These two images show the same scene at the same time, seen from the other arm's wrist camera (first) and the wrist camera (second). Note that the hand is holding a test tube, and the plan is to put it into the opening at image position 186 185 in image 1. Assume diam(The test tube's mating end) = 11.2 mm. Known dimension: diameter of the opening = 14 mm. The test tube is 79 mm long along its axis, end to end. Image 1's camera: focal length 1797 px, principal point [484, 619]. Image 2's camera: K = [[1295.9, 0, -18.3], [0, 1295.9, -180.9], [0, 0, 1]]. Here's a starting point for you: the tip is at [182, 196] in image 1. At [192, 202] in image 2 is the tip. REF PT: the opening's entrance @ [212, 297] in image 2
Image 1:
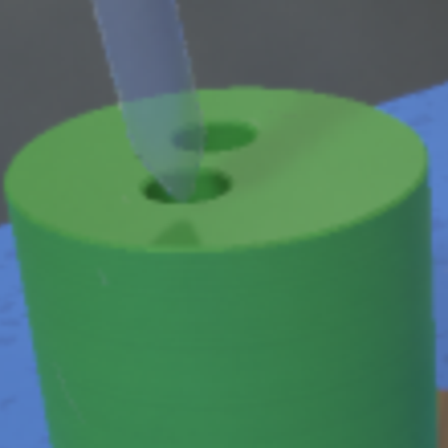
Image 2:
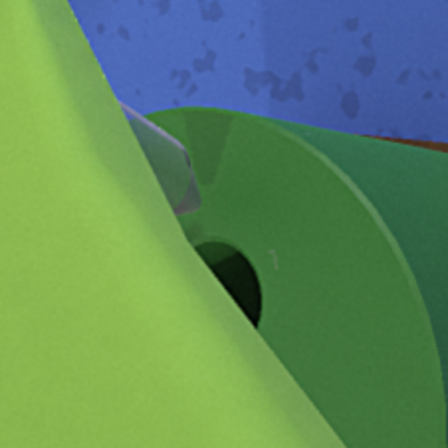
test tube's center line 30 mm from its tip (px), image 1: [139, 22]
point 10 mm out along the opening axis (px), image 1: [179, 124]
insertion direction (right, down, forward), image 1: [0.01, 0.81, 0.59]
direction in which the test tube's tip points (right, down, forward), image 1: [0.08, 0.64, 0.77]
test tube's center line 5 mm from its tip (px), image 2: [172, 189]
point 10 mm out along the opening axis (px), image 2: [166, 296]
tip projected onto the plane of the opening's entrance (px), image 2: [205, 203]
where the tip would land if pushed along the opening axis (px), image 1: [185, 214]
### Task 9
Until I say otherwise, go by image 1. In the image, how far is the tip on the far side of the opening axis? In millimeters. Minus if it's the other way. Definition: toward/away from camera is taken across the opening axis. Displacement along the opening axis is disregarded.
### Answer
-11.7
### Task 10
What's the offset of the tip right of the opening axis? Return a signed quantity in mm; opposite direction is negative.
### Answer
-0.8
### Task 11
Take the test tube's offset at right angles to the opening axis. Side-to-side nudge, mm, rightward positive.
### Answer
0.8 mm
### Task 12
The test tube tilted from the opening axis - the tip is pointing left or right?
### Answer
right
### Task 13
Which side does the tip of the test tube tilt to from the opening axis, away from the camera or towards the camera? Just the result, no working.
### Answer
away
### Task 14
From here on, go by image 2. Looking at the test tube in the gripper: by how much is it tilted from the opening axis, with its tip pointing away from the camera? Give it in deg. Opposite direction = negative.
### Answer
3.9
